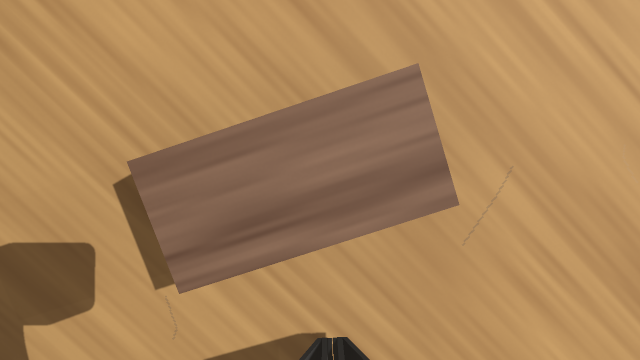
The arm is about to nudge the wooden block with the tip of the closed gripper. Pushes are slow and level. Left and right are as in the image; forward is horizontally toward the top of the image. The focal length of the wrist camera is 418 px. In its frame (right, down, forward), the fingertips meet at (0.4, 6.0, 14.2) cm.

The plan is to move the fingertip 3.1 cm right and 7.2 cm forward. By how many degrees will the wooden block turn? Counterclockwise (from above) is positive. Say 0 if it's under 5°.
27

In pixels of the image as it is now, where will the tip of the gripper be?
(433, 142)

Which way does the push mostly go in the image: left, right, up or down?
up
